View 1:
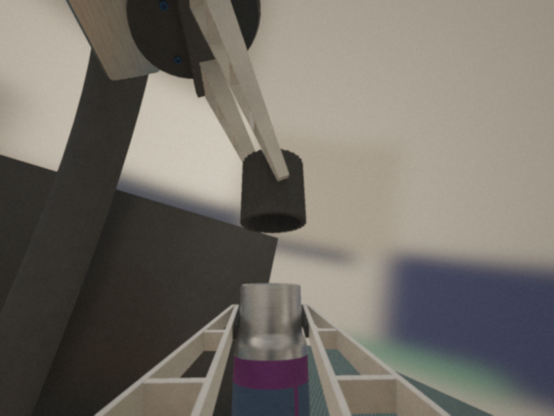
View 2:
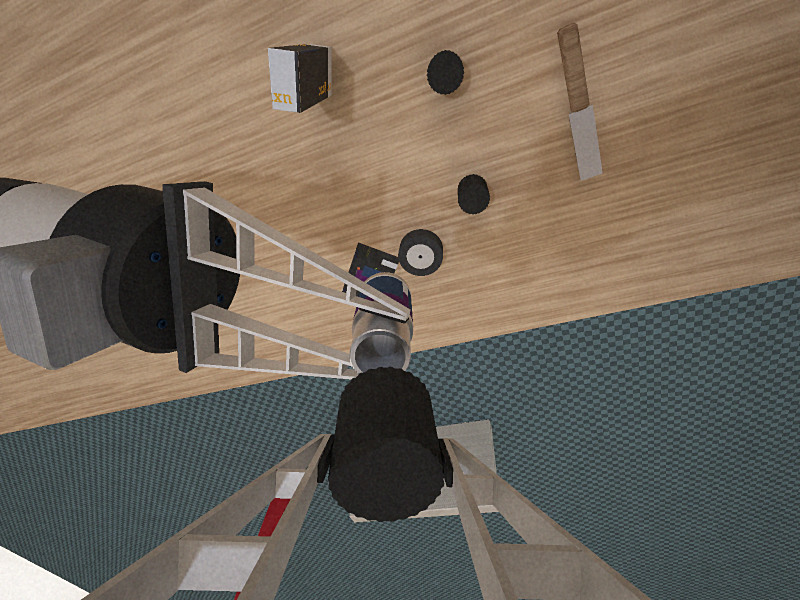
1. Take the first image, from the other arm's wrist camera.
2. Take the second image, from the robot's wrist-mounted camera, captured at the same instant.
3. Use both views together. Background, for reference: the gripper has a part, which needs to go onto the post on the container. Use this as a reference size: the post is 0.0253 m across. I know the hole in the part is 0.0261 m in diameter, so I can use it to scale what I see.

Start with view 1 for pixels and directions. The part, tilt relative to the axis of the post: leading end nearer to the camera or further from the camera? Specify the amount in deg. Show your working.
Leading end at (273, 223)
20 mm back along its center line: (272, 185)
If it were straight, that would be at (273, 185)
The difference has a component of 0.7 px further from the camera
At about 0.83 px/mm, that's 0.7 / 0.83 = 0.8 mm
Its rear end leans asin(0.8 / 20) = 2° that way, so its leading end points nearer to the camera
Answer: 2° nearer

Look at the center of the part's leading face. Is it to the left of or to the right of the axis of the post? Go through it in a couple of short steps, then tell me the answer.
Leading end at (273, 223), post at (270, 285)
Gap along the axis ≈ 28.0 mm
Pushed straight on, it lands at (273, 285)
Its miss has a component of 2.8 px to the right
Scale that way ≈ 2.32 px/mm
Offset = 2.8 / 2.32 = 1.2 mm
Answer: right

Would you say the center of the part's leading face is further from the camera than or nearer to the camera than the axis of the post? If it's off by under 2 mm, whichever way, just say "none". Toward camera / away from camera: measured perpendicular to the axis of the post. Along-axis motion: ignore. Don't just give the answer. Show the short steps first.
View 1: leading end at (273, 223), post at (270, 285)
View 2: leading end at (385, 405), post at (380, 357)
Let g be the gap along the axis, d the offset away from view 1's camera, and s the offset to the right in view 1
s ≈ 1.2 mm
In view 1 it looks 27.7 mm out along the axis: 1.0 g - 0.06 d = 27.7
In view 2 it looks 3.2 mm across the axis (right is positive): 1.0 d - 0.06 s = 3.2
Solving: g = 27.9 mm, d = 3.3 mm
Answer: further
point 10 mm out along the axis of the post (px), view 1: (270, 261)
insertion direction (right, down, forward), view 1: [0.01, 0.94, -0.34]
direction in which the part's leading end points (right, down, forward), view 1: [0.02, 0.93, -0.38]
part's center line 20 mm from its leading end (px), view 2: (386, 449)
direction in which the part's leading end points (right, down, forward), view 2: [-0.05, -0.40, 0.91]
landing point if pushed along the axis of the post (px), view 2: (387, 360)
